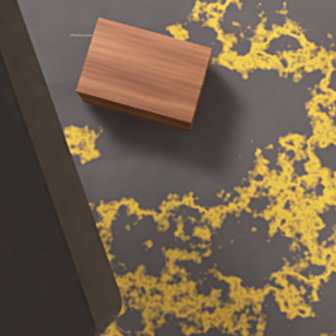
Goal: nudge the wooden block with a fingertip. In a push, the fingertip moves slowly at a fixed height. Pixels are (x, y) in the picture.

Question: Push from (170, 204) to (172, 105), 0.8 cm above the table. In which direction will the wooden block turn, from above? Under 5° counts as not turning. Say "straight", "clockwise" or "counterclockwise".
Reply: counterclockwise
